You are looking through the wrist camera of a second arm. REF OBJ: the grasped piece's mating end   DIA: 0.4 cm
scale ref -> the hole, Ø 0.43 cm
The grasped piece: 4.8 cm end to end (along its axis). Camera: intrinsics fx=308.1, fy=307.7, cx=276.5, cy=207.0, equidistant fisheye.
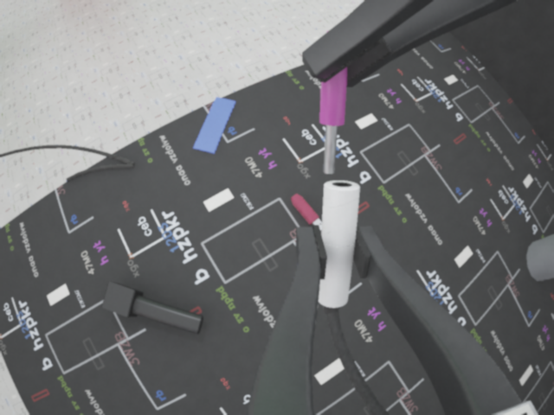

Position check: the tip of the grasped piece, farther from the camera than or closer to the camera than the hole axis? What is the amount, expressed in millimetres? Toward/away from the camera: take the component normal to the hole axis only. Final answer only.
farther, 9 mm
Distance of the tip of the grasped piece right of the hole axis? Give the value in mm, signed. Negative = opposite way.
-5
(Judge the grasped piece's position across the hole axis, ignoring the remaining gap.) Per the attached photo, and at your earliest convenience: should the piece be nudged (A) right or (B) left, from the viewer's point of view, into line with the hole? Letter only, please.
A
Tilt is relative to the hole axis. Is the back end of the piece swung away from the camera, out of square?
No
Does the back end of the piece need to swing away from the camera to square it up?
Yes
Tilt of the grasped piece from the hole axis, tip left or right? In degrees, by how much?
left, 2°
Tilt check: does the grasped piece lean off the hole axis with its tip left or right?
left
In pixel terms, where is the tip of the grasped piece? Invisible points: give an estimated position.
[328, 173]
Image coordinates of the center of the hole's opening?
[342, 184]
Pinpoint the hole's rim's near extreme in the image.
[342, 186]
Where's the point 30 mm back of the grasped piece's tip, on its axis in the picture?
[333, 86]
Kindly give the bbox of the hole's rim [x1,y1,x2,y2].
[335, 182, 348, 186]
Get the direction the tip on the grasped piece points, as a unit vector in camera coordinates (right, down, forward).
[0.01, 0.87, 0.50]
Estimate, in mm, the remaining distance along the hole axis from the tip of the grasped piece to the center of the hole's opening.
1 mm
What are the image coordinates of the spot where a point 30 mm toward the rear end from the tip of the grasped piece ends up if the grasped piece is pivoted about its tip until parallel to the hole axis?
[331, 85]
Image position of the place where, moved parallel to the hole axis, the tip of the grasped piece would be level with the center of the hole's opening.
[328, 177]
